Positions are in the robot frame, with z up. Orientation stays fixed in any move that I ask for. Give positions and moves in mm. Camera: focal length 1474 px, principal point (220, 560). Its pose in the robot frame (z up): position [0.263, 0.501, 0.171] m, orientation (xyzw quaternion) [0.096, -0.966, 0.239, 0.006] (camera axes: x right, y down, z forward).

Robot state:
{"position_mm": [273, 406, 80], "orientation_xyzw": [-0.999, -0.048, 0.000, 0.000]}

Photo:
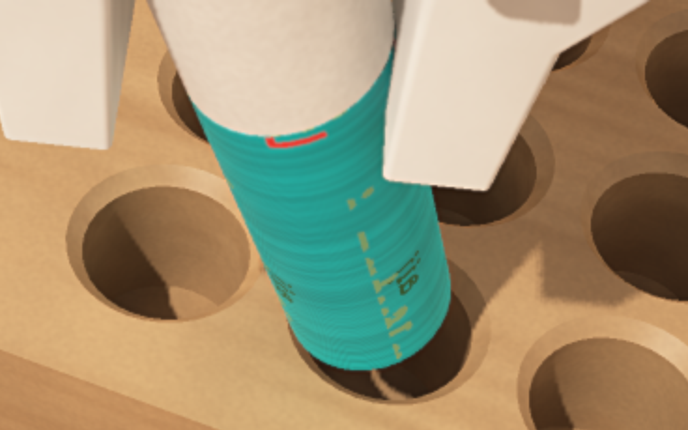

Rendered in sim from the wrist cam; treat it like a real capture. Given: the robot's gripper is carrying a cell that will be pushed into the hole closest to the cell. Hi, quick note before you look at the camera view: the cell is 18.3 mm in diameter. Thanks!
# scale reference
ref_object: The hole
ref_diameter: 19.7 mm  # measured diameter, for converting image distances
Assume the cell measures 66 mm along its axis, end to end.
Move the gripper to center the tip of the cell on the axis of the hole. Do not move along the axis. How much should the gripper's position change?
[-3, -1, 0]

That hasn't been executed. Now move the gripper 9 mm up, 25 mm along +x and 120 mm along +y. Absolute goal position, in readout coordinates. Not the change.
[298, 526, 89]
